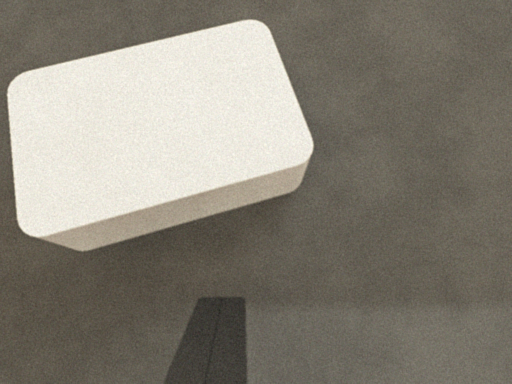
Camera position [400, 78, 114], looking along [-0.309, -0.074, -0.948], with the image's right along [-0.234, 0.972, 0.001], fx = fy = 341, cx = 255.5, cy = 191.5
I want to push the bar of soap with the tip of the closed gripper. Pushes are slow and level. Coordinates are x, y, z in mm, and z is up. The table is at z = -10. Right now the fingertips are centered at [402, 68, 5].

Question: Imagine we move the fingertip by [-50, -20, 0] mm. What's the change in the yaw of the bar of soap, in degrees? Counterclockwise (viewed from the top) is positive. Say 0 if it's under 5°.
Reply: 12

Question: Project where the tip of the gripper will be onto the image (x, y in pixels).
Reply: [206, 145]
